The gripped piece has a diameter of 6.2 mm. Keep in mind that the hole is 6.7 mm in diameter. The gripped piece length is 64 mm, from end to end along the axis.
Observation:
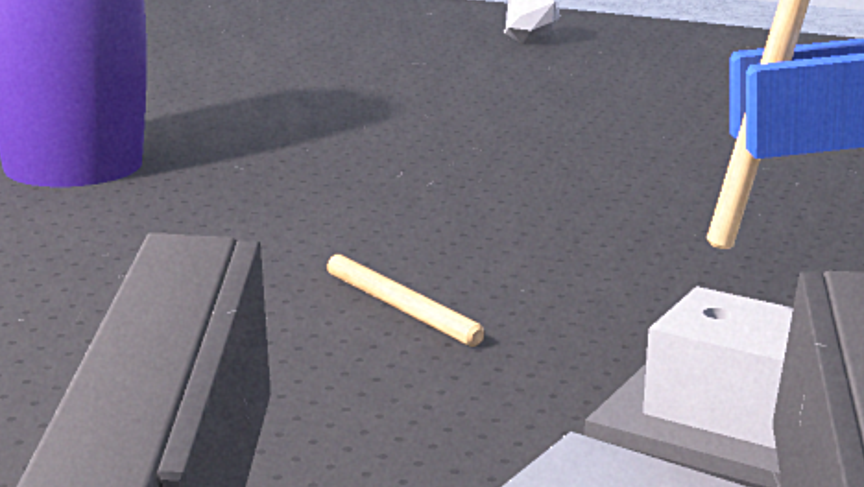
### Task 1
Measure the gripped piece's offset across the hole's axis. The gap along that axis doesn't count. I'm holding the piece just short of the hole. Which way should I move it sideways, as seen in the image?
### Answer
Right.
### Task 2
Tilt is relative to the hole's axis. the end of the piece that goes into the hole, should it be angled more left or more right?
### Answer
right
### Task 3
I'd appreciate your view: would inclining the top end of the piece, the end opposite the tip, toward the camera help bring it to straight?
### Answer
Yes
